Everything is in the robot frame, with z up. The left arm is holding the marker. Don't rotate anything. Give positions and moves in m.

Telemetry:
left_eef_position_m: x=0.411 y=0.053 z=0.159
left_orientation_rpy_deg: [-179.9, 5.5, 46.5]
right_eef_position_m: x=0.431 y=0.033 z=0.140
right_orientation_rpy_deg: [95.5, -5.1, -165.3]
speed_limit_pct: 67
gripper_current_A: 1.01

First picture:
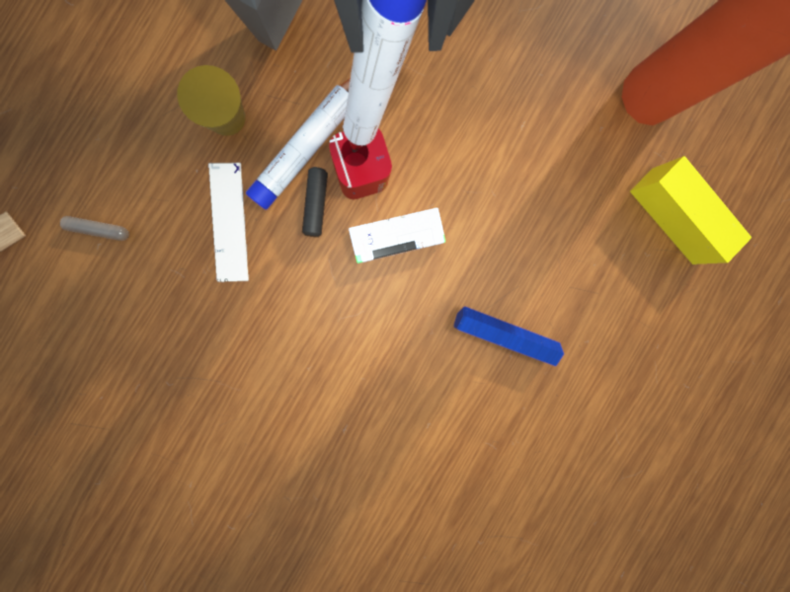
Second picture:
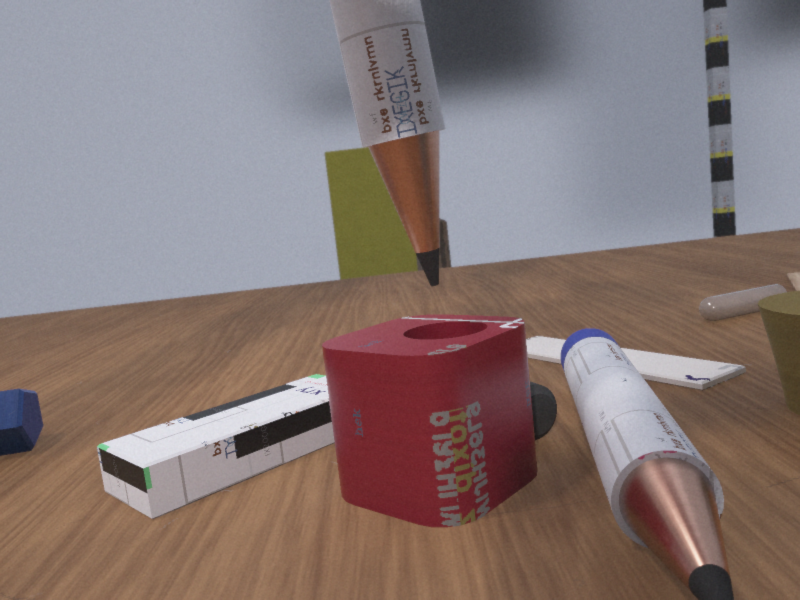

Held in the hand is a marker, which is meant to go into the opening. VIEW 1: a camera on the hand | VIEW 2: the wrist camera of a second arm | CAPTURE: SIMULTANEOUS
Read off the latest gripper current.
1.01 A
